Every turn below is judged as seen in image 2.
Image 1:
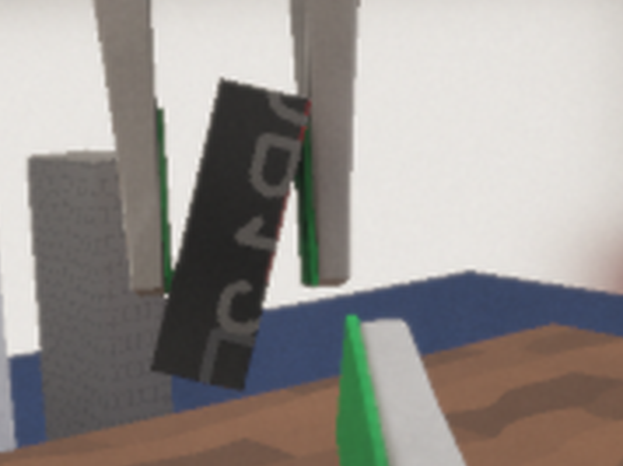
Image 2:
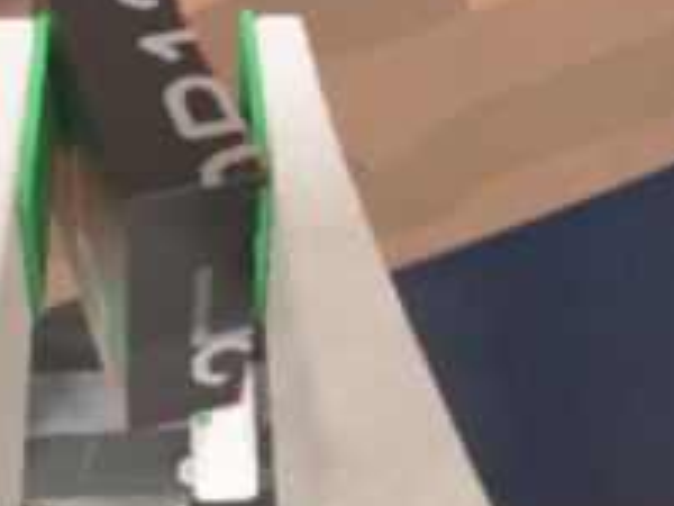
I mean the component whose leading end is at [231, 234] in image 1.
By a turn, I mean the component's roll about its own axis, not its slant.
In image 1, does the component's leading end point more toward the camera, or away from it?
toward
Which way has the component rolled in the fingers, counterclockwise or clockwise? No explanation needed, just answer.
counterclockwise
